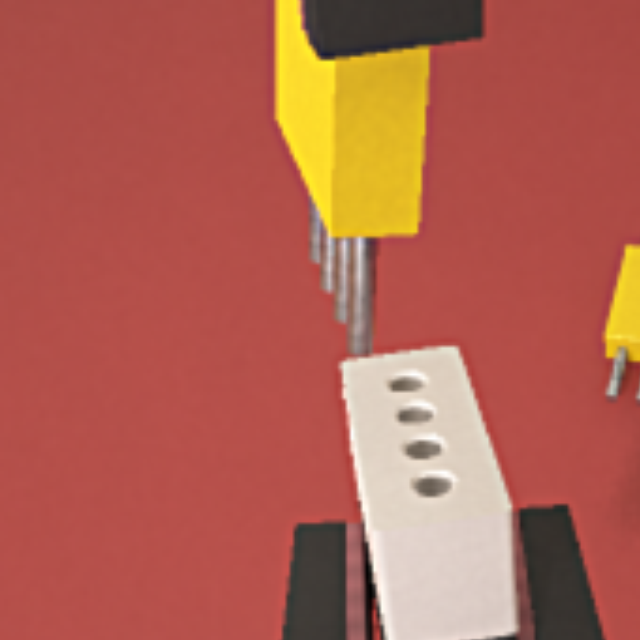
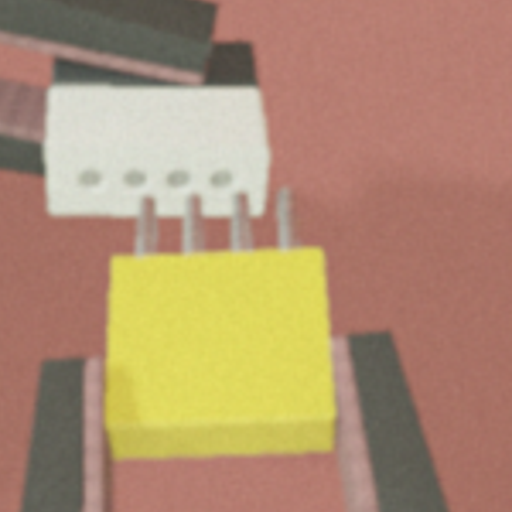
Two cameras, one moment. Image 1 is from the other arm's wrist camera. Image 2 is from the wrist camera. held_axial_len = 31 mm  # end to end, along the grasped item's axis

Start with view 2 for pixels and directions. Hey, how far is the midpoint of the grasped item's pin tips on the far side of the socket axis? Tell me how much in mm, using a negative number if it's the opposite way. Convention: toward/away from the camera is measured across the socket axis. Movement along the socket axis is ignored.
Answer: -4
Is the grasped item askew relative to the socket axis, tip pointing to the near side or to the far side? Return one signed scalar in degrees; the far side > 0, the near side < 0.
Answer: -7.9
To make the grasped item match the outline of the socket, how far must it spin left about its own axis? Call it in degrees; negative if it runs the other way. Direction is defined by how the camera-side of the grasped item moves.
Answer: -6.3
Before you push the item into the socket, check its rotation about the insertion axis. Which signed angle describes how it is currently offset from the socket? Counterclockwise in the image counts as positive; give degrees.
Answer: +6.3°
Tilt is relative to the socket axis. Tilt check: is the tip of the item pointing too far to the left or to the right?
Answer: right
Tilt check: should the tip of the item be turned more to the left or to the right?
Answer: left
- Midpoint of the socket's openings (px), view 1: (418, 429)
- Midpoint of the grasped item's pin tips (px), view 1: (338, 301)
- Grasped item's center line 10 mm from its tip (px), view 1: (342, 180)
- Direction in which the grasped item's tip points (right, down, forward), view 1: [-0.07, 0.81, 0.58]
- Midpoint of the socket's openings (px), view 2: (157, 180)
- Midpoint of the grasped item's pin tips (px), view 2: (217, 197)
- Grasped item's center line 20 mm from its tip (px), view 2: (219, 344)
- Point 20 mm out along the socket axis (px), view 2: (161, 299)
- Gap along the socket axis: 9 mm
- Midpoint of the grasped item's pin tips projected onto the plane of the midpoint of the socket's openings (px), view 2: (213, 148)
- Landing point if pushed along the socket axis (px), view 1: (351, 397)
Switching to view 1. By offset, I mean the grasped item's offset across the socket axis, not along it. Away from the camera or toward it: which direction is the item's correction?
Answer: Toward the camera.
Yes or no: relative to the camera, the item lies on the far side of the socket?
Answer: Yes
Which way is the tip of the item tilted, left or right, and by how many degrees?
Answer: Left, 8.2 degrees
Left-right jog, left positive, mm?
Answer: -5 mm
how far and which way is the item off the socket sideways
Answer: 5 mm left
